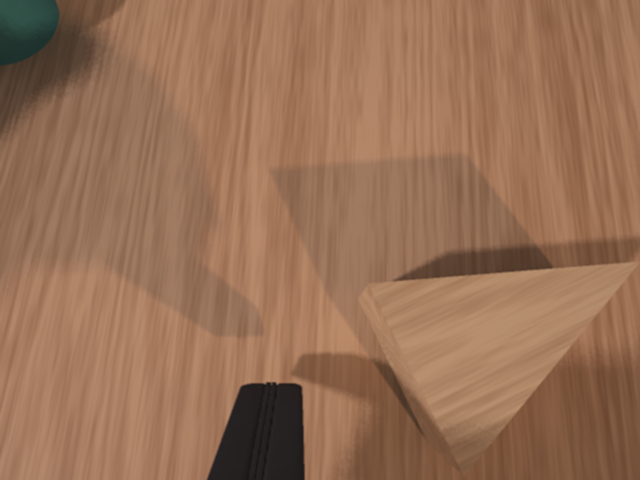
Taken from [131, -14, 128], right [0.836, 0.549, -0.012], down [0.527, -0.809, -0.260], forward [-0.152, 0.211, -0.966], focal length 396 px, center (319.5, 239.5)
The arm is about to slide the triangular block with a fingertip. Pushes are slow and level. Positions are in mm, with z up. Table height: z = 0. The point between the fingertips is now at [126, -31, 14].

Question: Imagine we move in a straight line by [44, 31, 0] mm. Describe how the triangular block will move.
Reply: It slides, and turns counterclockwise by about 30° (seen from above).

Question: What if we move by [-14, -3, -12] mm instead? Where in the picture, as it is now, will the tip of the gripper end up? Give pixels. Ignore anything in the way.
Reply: [235, 368]
